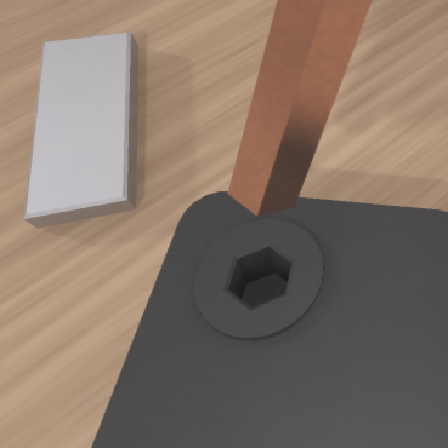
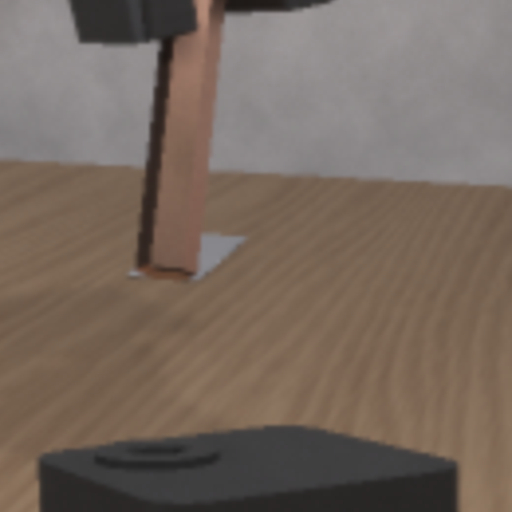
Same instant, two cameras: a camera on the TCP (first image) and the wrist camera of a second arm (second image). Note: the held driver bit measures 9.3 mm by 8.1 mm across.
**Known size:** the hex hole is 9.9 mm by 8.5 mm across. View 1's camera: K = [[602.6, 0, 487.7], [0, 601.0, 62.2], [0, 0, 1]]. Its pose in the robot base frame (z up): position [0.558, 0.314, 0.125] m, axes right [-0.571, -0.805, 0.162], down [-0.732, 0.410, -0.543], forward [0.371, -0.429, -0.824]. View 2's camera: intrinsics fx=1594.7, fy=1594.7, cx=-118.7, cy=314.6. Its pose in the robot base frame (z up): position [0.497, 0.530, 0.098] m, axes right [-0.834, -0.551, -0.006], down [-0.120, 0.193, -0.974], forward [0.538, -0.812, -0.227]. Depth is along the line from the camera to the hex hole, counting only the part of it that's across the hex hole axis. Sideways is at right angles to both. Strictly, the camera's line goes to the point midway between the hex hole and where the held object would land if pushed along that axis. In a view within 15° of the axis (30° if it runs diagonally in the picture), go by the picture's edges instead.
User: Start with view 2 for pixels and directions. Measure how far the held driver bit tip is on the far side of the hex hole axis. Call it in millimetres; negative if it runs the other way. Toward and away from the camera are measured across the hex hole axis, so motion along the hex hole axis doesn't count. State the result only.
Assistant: 2.3
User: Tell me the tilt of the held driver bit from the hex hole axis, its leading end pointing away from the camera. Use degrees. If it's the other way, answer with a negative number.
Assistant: -14.7
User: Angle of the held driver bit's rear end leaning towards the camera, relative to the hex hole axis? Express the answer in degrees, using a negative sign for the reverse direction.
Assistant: -14.7
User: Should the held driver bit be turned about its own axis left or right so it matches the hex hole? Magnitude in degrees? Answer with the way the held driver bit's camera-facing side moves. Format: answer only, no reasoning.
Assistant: Left, 1.2 deg
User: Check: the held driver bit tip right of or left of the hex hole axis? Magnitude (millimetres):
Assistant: Right, 2.3 mm
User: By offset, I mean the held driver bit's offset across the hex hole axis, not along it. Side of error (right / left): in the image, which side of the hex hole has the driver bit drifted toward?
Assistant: Right
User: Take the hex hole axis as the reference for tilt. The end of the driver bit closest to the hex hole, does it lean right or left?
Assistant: It leans left.
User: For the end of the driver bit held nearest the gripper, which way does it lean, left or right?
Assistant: right
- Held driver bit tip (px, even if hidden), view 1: [265, 188]
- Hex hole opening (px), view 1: [260, 274]
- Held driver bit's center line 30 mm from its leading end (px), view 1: [322, 6]
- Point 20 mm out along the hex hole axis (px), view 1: [243, 214]
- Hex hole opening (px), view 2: [156, 449]
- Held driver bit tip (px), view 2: [165, 275]
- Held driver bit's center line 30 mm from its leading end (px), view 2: [186, 83]
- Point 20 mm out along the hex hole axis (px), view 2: [151, 317]
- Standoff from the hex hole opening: 26.0 mm
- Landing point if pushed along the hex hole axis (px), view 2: [172, 446]
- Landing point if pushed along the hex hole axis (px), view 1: [282, 270]
